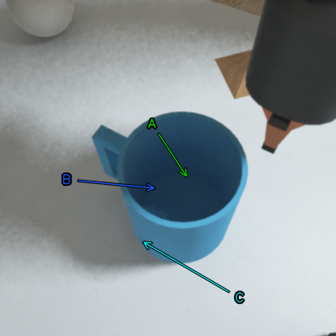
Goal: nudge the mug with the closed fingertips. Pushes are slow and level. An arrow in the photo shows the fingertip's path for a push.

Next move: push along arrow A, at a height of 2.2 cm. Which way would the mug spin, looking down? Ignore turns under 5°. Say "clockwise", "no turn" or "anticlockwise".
clockwise

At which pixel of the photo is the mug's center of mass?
(174, 193)

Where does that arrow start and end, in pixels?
From (158, 133) to (186, 176)
